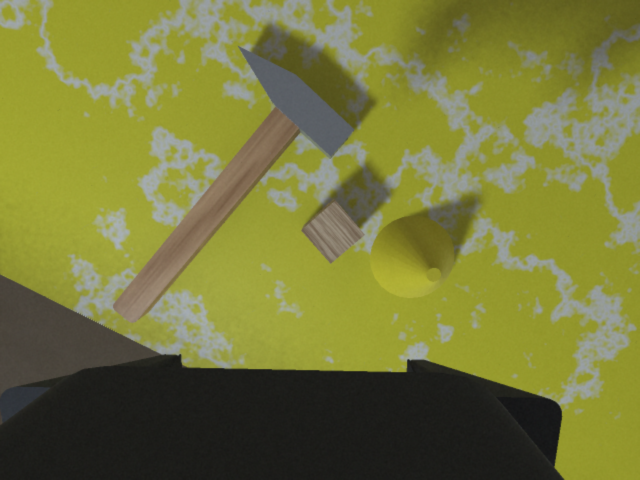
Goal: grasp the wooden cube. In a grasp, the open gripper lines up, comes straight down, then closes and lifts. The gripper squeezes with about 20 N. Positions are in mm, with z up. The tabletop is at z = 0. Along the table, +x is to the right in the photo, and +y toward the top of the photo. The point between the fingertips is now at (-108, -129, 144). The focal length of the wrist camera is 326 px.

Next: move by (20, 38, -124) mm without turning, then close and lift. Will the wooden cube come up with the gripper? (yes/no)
yes

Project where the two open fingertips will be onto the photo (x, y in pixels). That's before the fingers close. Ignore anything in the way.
(276, 227) and (393, 229)

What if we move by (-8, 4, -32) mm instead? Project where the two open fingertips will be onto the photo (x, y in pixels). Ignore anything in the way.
(193, 318) and (374, 322)

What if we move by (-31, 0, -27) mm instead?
(141, 331) and (327, 335)
